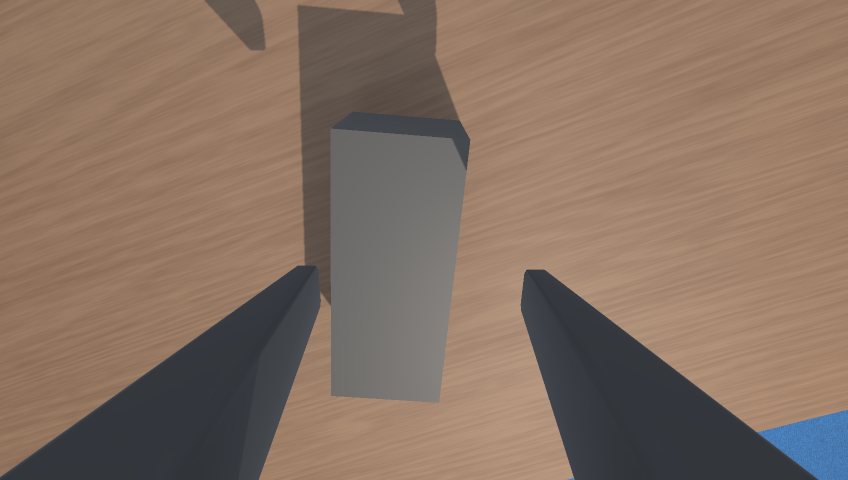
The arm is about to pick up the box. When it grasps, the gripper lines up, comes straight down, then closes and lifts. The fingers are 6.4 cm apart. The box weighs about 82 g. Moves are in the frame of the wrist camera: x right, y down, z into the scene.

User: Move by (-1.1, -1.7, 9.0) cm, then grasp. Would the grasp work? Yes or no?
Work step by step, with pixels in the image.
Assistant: Open fingertips: (340, 235) and (463, 237)
Their height above the table: 0.2 cm
Way in: clear.
The fingers overlap it by 5.1 cm from their tips.
Width at the pads: 5.1 cm
Once gripped, the pads press on it head-on.
Weight: about 82 g
Center of mass: (395, 257), 0.1 cm horizontally from the middle of where it's gripped
The pads can hold that.
Answer: Yes

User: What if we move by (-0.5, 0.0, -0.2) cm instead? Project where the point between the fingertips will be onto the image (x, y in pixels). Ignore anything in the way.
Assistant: (403, 288)

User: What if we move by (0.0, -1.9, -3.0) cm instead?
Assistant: (420, 223)
